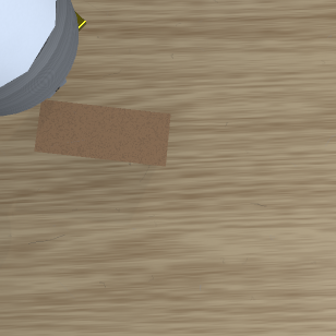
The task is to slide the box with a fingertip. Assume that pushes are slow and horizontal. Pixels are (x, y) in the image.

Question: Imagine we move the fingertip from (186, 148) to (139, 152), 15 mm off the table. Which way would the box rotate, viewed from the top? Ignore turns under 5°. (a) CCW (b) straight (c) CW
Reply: c
